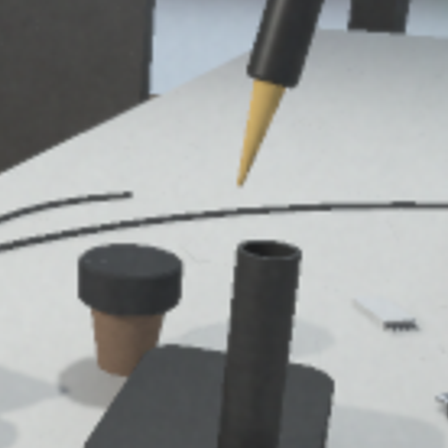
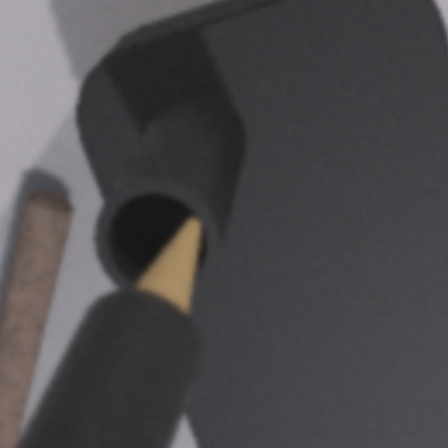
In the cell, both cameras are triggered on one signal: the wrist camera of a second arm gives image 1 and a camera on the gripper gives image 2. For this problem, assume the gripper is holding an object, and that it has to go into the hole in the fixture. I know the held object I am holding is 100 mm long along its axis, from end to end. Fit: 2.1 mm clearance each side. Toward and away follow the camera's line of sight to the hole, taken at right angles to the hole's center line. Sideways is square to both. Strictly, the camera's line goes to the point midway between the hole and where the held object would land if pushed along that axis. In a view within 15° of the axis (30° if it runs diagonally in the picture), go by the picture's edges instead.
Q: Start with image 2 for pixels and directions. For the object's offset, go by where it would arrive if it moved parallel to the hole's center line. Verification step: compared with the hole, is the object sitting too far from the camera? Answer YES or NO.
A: NO

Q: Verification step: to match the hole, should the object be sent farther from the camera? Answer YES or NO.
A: YES

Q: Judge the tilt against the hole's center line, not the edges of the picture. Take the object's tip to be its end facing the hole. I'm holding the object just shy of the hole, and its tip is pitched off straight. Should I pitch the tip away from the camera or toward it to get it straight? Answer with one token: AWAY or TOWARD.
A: AWAY

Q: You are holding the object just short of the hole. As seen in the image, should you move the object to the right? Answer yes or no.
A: No

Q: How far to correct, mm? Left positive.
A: 2.9 mm

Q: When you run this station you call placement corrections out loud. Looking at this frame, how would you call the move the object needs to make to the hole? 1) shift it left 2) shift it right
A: 1

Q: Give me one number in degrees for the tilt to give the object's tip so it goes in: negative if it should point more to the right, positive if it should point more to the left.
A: +2°

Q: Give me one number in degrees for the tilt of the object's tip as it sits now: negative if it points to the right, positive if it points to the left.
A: -2°
